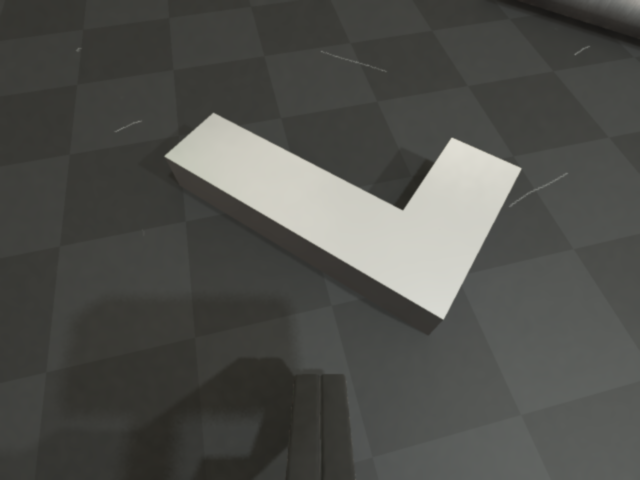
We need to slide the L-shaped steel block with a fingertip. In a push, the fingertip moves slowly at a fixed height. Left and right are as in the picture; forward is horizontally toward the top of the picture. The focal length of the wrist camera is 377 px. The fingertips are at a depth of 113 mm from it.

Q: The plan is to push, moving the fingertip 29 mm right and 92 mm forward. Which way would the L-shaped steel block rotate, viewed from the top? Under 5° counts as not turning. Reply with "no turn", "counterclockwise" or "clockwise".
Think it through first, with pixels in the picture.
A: The push goes from (320, 399) to (389, 161).
In the picture, it goes mostly up.
The center of mass is at (349, 210). Projected to the push's height, it's at (350, 204).
The push's line passes right of the center of mass.
Pushing up, right of the center of mass, turns it counterclockwise.
Answer: counterclockwise
